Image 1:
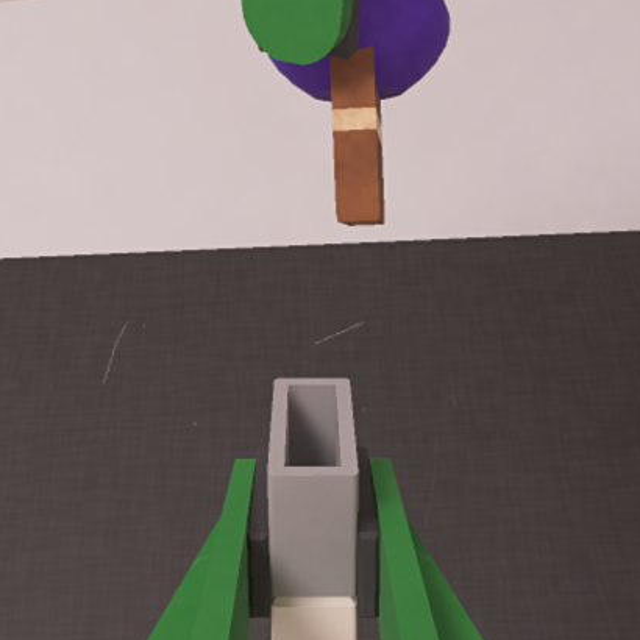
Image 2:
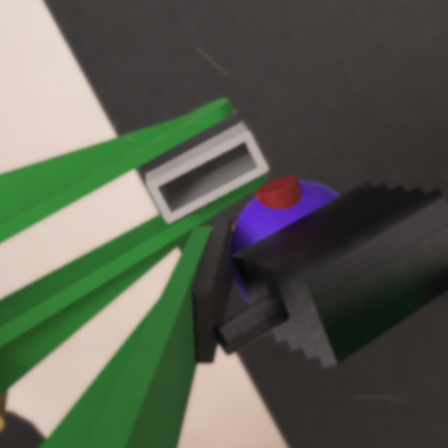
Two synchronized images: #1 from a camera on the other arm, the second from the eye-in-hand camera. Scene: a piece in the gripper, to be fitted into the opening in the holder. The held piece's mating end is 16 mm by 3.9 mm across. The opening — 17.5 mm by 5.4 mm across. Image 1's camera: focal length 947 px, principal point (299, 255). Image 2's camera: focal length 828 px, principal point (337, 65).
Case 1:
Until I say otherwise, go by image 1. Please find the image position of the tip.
(362, 223)
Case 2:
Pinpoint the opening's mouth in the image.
(312, 422)
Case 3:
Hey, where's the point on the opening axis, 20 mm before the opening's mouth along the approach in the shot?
(310, 239)
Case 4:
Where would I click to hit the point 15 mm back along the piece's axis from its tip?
(357, 71)
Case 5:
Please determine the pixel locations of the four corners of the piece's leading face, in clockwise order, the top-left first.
(337, 222), (378, 220), (384, 224), (349, 226)
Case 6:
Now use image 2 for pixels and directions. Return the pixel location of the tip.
(242, 232)
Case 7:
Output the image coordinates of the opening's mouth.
(208, 176)
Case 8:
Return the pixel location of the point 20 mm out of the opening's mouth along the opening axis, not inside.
(219, 207)
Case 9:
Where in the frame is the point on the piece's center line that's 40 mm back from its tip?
(377, 271)
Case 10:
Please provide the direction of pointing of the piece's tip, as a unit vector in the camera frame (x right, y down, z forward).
[-0.49, 0.06, 0.87]
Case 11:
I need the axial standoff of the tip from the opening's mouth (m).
0.0211 m
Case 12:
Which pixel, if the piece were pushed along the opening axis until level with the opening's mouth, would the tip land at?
(228, 197)
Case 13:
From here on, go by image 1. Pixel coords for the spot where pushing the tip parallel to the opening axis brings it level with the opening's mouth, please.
(361, 415)
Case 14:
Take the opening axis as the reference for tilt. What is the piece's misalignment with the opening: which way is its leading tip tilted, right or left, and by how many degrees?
Right, 2.1 degrees
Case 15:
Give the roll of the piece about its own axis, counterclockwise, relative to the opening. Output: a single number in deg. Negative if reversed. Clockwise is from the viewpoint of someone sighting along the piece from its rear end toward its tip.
-6.1
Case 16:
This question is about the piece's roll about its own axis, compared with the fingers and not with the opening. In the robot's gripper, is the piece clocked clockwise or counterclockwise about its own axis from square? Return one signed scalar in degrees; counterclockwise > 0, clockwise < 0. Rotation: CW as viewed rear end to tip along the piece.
23.2
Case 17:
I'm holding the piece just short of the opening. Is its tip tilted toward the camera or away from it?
Toward the camera.
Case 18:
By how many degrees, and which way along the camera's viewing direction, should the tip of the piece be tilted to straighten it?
18.4° away from the camera
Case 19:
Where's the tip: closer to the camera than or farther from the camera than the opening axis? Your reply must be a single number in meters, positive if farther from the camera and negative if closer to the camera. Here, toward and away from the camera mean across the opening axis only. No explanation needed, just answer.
0.0015
